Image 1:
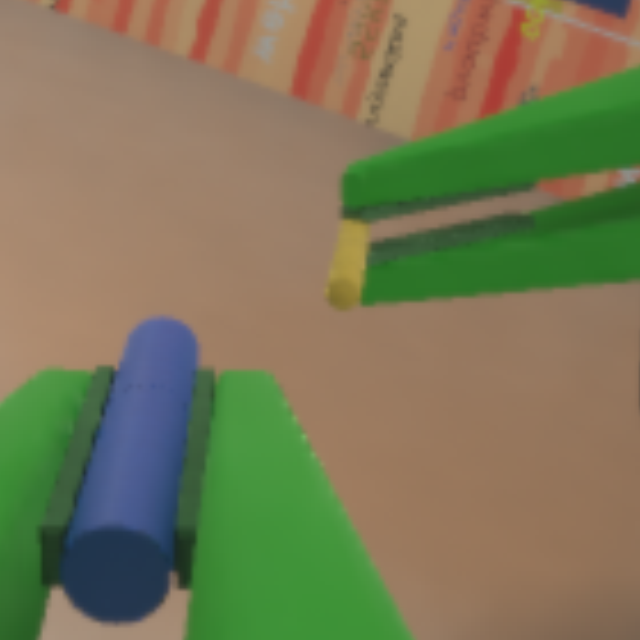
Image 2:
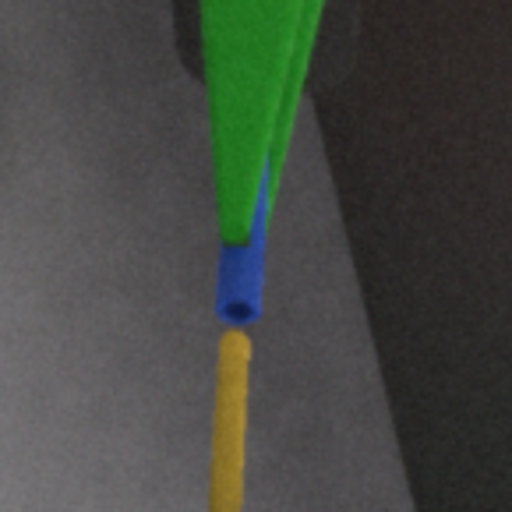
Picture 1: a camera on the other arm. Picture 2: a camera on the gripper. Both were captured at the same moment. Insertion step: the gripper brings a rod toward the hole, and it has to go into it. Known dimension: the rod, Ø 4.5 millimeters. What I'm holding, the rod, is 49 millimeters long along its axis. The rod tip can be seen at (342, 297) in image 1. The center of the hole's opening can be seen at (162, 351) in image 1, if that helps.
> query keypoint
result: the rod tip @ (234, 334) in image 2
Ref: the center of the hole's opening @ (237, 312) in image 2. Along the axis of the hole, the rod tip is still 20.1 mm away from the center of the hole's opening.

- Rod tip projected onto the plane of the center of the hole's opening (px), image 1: (352, 341)
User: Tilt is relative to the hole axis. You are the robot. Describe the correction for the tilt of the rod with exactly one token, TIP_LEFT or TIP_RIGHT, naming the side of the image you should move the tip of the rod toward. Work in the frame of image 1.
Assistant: TIP_RIGHT
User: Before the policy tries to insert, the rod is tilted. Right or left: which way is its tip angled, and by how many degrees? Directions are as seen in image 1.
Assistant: Left, 6.0 degrees
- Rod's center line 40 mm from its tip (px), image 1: (355, 230)
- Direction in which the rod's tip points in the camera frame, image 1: [-0.10, 0.21, -0.97]
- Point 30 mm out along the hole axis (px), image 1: (176, 287)
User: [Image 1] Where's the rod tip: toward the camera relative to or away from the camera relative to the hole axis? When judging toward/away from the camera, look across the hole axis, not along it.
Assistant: Toward
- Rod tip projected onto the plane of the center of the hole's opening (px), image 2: (241, 234)
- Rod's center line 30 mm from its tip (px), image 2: (224, 497)
